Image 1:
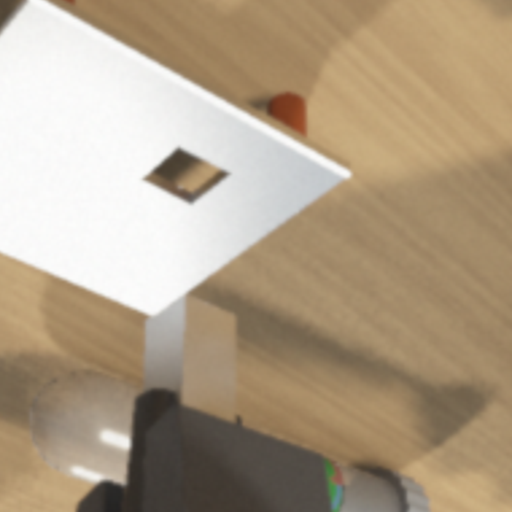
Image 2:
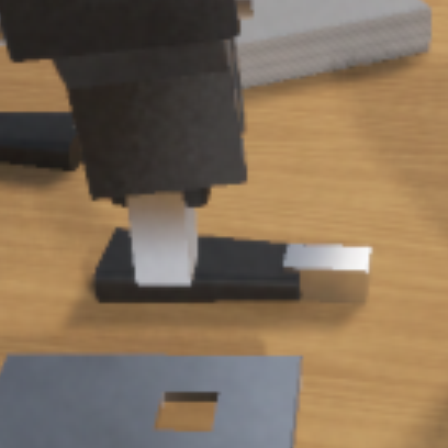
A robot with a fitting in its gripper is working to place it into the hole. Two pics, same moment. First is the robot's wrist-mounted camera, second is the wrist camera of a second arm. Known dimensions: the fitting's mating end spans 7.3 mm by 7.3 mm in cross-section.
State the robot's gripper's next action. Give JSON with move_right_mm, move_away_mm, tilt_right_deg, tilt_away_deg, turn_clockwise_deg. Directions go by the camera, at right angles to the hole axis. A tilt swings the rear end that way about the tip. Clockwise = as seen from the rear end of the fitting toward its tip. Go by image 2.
{"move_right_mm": 0.2, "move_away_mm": -3.6, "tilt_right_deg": -1, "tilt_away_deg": 1, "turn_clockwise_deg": 0}
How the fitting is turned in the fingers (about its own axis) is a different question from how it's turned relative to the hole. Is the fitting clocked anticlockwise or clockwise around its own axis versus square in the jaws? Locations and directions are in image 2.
Clockwise
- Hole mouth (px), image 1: (185, 176)
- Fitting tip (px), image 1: (190, 316)
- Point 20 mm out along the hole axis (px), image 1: (180, 315)
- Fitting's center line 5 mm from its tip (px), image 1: (189, 355)
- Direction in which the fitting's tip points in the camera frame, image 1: [0.02, -0.93, 0.38]
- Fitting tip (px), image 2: (168, 269)
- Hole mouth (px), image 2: (186, 410)
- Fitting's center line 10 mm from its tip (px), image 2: (162, 207)
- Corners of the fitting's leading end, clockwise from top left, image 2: (146, 253), (198, 254), (190, 286), (136, 285)
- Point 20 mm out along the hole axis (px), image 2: (173, 297)
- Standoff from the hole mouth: 22.2 mm
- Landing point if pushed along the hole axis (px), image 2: (182, 394)
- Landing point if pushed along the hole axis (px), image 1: (195, 159)
